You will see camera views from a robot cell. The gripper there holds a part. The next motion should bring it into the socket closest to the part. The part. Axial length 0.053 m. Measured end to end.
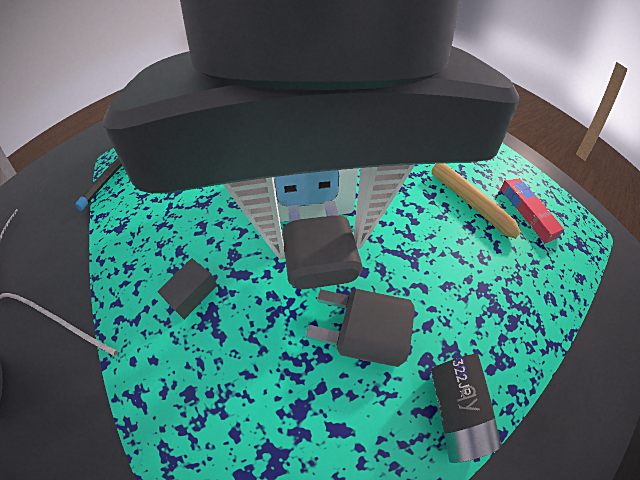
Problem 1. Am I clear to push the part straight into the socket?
Yes. It's lined up and straight, so slide it straight in.
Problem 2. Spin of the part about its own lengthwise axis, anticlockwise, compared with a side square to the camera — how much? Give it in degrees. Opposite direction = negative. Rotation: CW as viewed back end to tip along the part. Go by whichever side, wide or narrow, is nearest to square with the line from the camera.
-7
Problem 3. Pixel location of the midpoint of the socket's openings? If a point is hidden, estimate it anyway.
(307, 186)
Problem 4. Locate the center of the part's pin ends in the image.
(311, 205)
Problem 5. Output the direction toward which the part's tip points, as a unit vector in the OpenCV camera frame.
[-0.16, -0.76, 0.63]
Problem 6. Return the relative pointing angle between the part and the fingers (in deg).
88 degrees
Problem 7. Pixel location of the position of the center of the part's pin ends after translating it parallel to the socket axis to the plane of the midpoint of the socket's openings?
(307, 186)
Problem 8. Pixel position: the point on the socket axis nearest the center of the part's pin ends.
(311, 205)
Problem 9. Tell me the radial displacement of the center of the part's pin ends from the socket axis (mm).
0.0 mm
